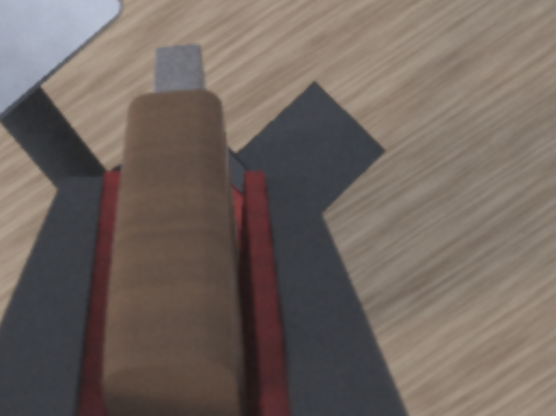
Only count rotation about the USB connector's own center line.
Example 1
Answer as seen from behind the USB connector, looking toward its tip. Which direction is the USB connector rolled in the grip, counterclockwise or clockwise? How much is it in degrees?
counterclockwise, 6.6 degrees
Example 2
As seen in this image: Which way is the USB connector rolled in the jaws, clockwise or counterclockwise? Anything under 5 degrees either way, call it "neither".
counterclockwise
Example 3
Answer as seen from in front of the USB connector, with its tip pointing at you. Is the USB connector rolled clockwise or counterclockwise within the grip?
clockwise
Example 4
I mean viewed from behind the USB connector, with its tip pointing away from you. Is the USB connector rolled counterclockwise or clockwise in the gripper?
counterclockwise
